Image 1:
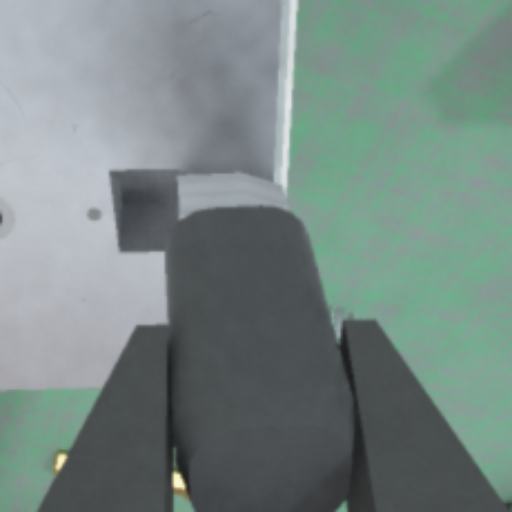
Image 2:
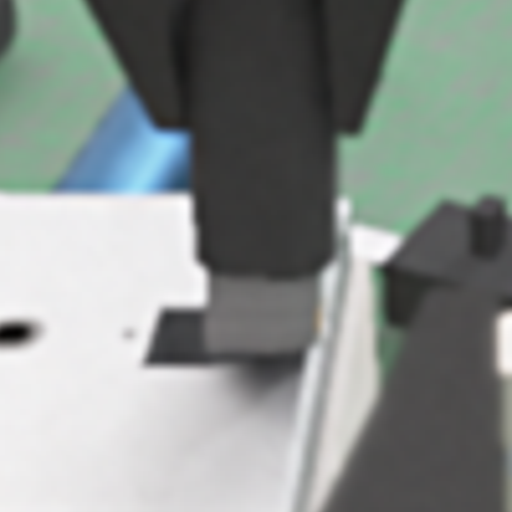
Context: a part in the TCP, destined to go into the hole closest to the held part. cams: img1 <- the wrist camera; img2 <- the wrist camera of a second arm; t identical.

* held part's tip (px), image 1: (230, 218)
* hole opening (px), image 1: (167, 212)
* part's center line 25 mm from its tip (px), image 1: (247, 325)
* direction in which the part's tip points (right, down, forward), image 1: [-0.09, -0.66, 0.75]
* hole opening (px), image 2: (203, 336)
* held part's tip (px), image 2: (268, 329)
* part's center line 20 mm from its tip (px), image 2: (265, 193)
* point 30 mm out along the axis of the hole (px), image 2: (179, 145)
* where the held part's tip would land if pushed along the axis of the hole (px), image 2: (269, 338)
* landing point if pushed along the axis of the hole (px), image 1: (230, 212)
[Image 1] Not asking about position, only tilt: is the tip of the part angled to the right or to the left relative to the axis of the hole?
left
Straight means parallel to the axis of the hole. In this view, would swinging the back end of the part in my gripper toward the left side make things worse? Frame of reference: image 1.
No
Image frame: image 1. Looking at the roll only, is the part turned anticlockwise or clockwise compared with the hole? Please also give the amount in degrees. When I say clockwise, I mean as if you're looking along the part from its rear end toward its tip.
0 deg
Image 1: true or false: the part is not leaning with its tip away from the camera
false
